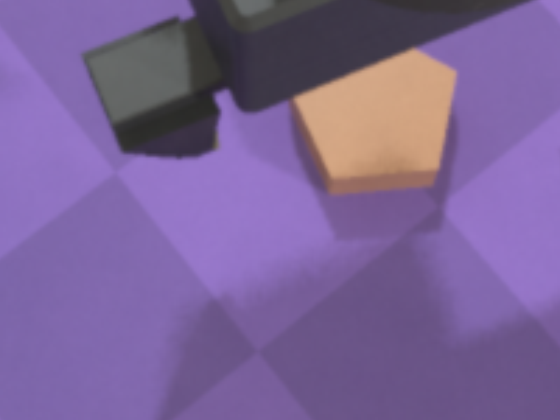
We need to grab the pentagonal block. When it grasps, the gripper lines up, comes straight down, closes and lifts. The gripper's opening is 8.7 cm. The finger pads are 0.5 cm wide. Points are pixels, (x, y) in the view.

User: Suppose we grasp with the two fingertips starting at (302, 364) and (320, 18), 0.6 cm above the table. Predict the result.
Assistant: It slips out as the fingers close.
